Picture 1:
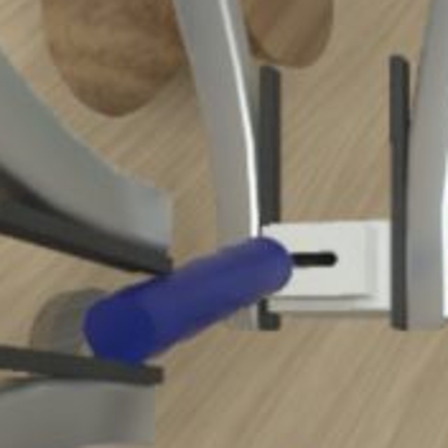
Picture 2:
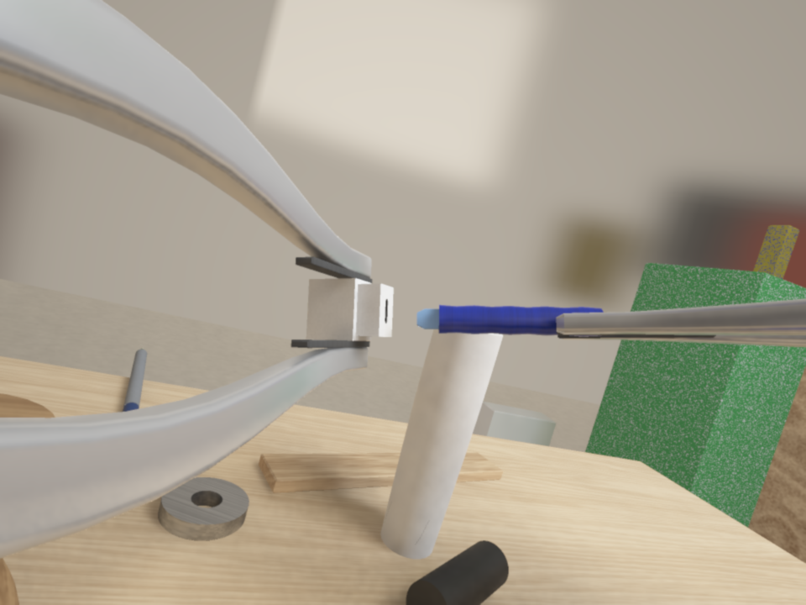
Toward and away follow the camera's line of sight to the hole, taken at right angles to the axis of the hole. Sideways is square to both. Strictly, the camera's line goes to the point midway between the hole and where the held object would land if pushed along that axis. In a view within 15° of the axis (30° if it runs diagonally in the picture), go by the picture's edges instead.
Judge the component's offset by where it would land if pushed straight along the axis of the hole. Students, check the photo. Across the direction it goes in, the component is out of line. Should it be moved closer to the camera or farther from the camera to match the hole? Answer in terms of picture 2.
Closer

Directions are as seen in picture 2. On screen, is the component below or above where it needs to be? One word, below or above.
below

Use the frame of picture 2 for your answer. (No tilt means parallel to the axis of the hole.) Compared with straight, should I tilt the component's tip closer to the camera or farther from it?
Farther from the camera.

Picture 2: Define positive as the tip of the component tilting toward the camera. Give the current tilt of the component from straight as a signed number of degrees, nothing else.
15
